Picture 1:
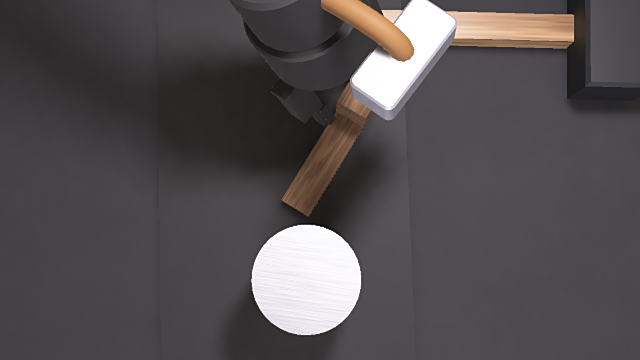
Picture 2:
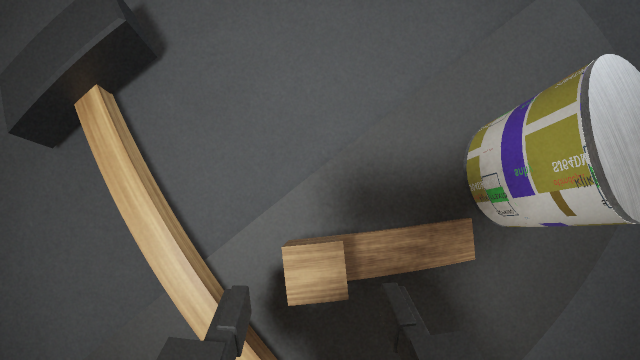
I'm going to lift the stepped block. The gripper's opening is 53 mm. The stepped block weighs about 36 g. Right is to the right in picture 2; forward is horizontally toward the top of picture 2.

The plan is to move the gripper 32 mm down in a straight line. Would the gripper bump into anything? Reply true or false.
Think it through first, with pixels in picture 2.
Path of the gripper's tip: (315, 300) to (313, 285)
Height above the table: 58 mm to 27 mm
Nothing is in the way.
Answer: false
